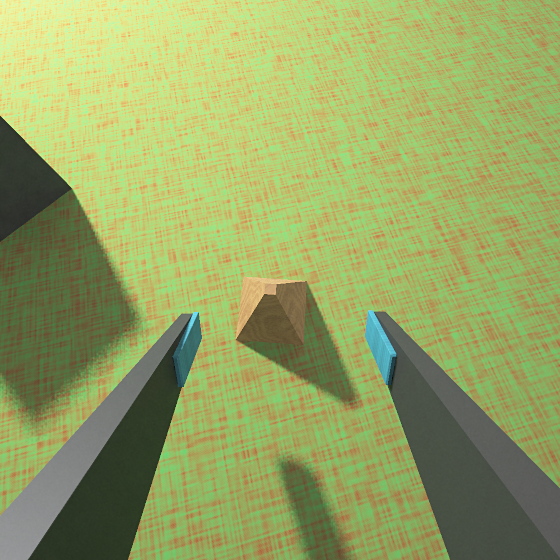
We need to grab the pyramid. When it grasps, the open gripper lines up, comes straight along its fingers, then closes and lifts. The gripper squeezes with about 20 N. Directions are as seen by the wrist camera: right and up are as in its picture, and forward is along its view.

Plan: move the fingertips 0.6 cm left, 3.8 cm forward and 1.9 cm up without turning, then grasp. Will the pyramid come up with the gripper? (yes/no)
yes

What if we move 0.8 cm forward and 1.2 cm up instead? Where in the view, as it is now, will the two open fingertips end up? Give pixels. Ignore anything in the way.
[205, 296] and [361, 295]

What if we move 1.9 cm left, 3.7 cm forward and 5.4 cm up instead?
[183, 216] and [313, 214]
